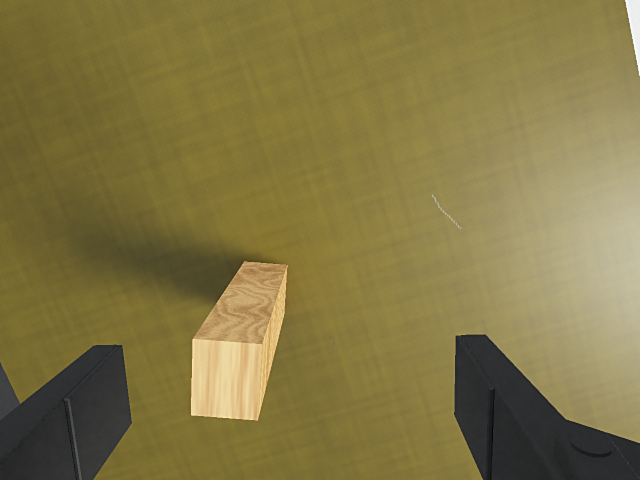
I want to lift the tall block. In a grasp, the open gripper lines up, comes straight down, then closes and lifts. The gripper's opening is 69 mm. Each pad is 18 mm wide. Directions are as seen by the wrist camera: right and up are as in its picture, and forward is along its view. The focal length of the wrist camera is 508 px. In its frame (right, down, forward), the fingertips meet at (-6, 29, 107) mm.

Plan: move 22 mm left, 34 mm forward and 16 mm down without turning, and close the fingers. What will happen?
The fingers miss it, and close on air.

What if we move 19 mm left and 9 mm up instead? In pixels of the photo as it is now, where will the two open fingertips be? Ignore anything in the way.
(39, 342) and (364, 333)

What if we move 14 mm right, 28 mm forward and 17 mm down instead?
(219, 418) and (479, 412)
